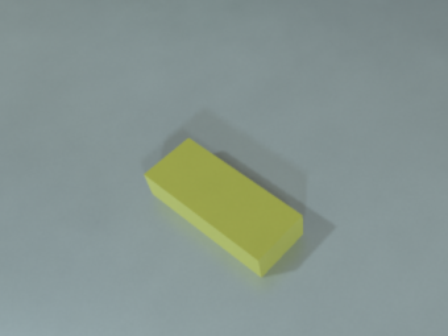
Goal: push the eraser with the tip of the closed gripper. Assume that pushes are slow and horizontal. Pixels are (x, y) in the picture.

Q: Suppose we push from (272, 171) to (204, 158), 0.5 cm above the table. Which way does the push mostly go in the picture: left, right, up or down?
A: left

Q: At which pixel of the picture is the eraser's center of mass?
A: (223, 204)

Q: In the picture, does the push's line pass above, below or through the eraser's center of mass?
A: Above it

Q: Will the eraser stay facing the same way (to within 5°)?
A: No.
